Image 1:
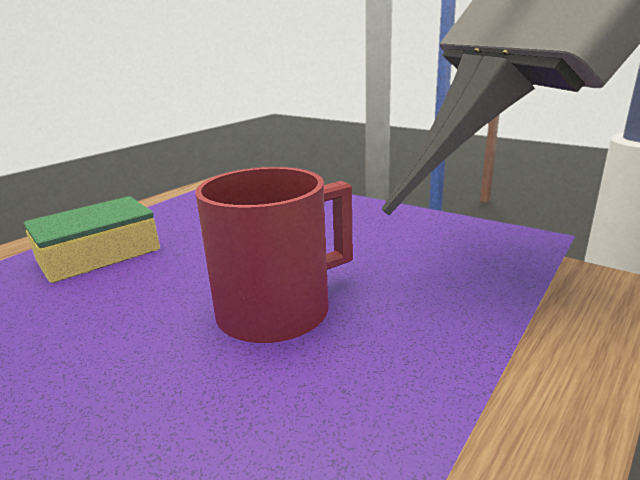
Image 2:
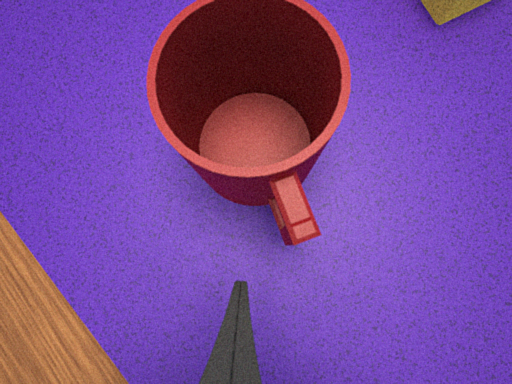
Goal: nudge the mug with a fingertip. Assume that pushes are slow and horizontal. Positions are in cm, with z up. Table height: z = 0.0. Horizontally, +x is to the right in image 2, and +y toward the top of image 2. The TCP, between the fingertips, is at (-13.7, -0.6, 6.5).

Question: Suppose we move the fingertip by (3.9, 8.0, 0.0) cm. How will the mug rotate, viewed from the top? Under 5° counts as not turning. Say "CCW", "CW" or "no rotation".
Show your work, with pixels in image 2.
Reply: The push goes from (241, 284) to (324, 110).
In image 2, it goes mostly up.
The center of mass is at (256, 135). Projected to the push's height, it's at (255, 117).
The push's line passes right of the center of mass.
Pushing up, right of the center of mass, turns it counterclockwise.
Answer: CCW

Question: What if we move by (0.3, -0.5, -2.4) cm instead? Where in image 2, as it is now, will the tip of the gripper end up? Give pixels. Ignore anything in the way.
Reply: (249, 289)

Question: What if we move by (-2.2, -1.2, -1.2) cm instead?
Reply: (195, 308)
